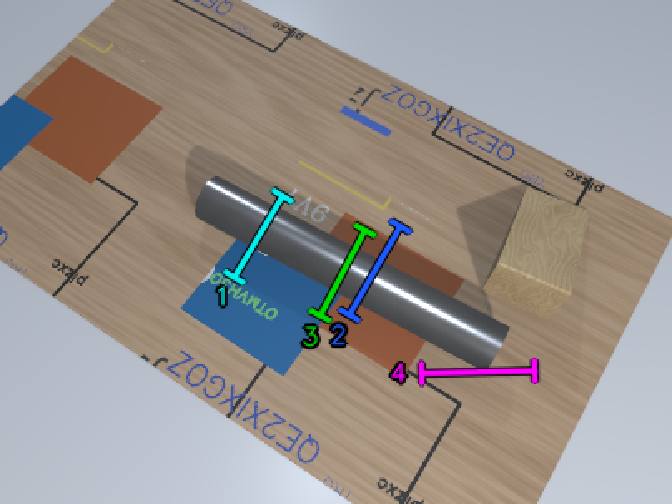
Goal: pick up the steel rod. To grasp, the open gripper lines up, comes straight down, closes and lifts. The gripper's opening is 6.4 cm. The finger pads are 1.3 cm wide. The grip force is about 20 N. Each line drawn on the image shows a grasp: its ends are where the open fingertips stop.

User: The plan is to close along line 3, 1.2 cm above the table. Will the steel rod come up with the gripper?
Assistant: Yes.
